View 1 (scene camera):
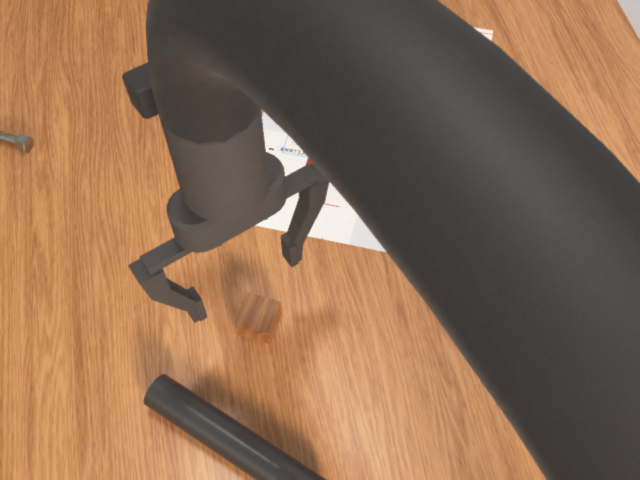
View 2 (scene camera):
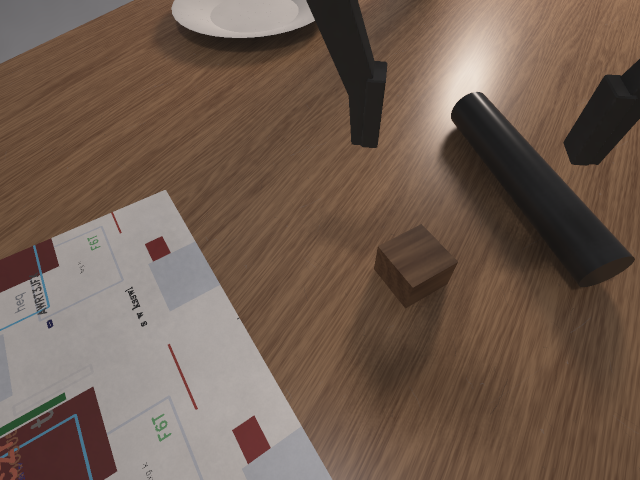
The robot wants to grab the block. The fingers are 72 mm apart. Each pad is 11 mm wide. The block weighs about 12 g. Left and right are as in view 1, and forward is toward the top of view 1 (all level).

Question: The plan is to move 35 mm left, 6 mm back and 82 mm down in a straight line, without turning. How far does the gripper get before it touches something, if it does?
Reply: About 73 mm
